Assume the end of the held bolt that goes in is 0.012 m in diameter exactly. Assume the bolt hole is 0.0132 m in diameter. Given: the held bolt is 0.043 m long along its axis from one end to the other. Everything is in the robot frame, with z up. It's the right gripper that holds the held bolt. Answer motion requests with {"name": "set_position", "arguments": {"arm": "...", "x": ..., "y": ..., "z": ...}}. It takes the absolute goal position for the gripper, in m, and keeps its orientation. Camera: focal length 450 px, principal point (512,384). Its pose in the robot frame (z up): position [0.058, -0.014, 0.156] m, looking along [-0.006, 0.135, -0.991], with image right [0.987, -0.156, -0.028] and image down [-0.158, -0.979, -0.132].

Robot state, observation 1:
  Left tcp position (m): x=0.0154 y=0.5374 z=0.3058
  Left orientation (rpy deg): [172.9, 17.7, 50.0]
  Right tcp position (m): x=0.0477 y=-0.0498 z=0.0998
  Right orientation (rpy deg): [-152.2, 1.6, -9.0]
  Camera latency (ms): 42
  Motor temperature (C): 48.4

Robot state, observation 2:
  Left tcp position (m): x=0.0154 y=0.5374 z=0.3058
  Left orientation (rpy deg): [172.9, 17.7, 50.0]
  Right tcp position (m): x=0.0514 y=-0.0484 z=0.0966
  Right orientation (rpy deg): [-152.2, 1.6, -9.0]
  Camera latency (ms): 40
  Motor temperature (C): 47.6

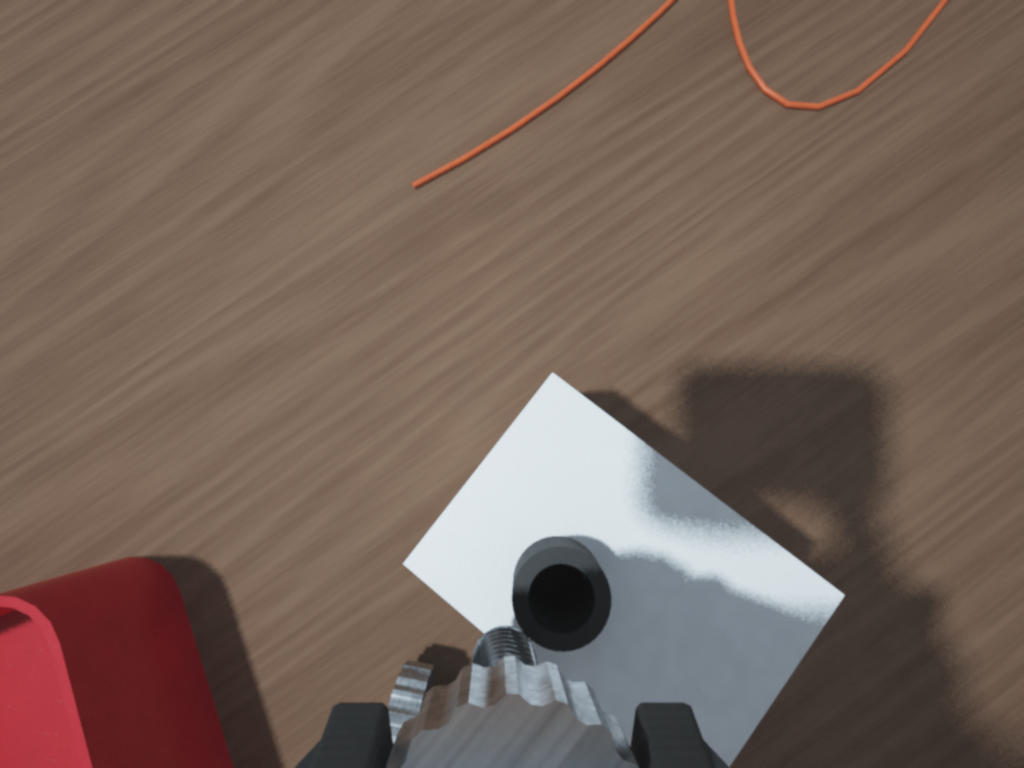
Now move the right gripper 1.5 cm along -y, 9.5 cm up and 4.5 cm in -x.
{"name": "set_position", "arguments": {"arm": "right", "x": 0.0064, "y": -0.0634, "z": 0.1916}}
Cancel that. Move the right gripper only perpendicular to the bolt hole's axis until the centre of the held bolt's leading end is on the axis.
{"name": "set_position", "arguments": {"arm": "right", "x": 0.0639, "y": -0.0406, "z": 0.0966}}
